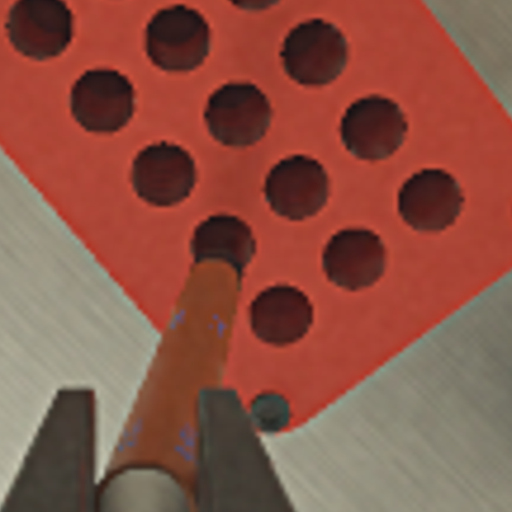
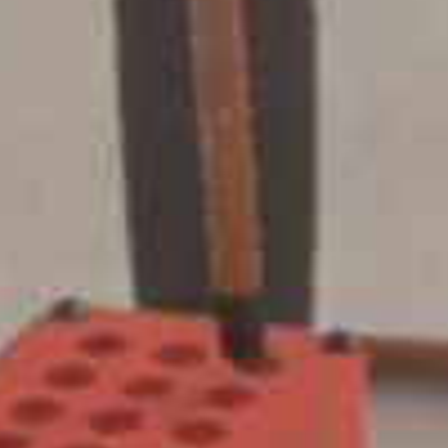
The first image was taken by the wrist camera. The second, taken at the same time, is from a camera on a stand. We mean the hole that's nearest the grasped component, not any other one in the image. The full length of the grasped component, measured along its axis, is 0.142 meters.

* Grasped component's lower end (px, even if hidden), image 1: (217, 272)
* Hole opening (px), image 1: (222, 246)
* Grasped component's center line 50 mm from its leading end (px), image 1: (199, 329)
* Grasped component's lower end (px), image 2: (242, 354)
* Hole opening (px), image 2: (228, 397)
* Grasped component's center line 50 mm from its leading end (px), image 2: (222, 92)
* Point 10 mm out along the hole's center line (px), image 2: (226, 344)
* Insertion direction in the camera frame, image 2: [0.04, 0.96, 0.27]
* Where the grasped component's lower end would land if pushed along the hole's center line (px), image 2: (244, 396)
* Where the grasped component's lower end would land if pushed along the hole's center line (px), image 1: (215, 261)
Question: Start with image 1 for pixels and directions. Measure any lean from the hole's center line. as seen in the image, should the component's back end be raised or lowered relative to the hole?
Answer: it should be lowered.
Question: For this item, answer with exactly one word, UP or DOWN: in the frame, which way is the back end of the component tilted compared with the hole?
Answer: UP
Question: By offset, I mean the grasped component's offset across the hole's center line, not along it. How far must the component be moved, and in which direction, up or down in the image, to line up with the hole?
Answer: 2 mm up
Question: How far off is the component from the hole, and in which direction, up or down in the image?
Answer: 2 mm down
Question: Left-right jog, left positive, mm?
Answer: -1 mm
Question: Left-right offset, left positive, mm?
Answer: 1 mm
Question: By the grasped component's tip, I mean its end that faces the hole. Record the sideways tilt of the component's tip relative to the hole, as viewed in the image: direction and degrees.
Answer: Right, 5°
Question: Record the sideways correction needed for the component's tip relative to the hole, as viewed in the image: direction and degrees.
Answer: Left, 5°
